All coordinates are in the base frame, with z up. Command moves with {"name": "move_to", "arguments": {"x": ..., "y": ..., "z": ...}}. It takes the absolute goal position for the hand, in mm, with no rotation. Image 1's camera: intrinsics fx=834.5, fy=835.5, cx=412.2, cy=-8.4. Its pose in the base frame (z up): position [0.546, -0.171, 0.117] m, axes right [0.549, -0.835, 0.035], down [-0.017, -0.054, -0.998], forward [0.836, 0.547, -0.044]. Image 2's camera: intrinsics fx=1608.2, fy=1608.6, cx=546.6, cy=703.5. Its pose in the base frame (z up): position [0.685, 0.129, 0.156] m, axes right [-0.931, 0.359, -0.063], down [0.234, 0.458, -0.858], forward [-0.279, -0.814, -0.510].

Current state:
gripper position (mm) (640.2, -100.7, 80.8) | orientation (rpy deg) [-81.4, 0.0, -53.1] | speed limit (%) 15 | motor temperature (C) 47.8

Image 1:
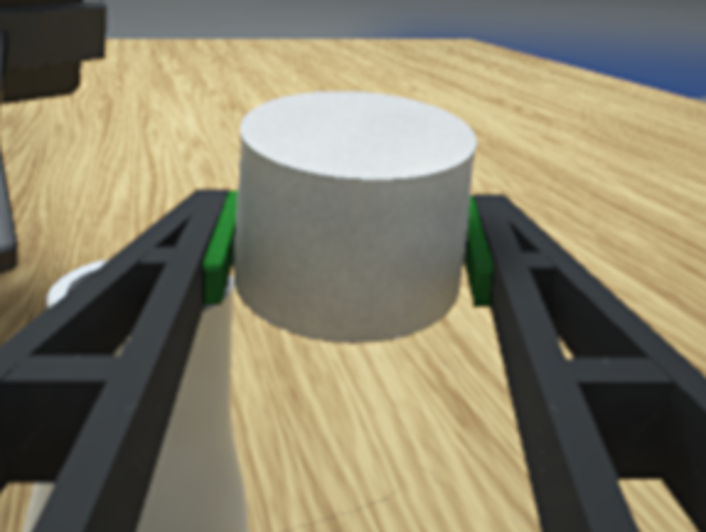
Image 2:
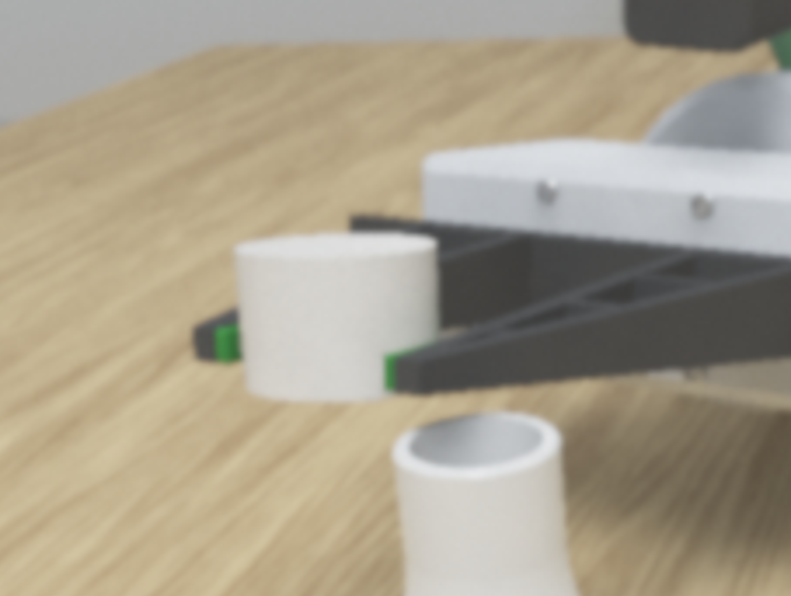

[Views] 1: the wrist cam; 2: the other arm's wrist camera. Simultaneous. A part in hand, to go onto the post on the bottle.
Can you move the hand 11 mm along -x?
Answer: {"name": "move_to", "arguments": {"x": 629.2, "y": -100.7, "z": 80.8}}
